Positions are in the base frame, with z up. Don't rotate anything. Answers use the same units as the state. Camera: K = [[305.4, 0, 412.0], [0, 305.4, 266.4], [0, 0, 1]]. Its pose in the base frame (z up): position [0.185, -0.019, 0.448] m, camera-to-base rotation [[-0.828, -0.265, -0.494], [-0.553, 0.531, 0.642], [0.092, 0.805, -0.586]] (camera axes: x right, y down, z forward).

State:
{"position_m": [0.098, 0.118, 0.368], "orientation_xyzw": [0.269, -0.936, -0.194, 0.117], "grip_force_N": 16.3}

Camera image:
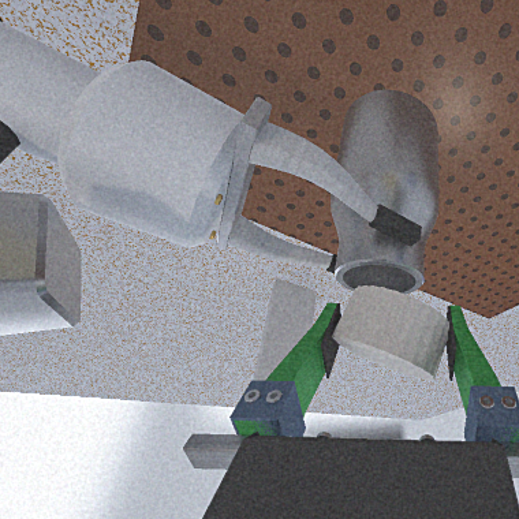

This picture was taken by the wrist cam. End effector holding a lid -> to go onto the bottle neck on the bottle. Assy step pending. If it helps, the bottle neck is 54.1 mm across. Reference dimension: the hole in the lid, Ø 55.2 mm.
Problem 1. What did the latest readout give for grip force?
16.3 N
